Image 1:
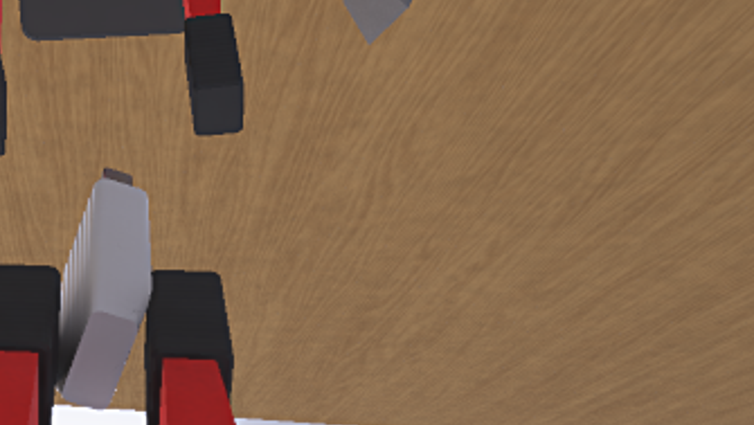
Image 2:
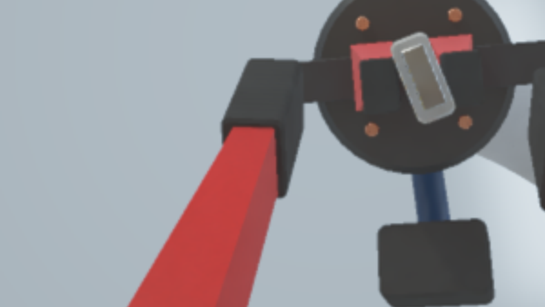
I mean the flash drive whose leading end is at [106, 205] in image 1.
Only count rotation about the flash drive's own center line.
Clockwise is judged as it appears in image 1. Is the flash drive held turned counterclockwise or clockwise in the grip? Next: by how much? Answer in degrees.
clockwise, 17°

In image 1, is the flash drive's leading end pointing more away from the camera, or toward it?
away
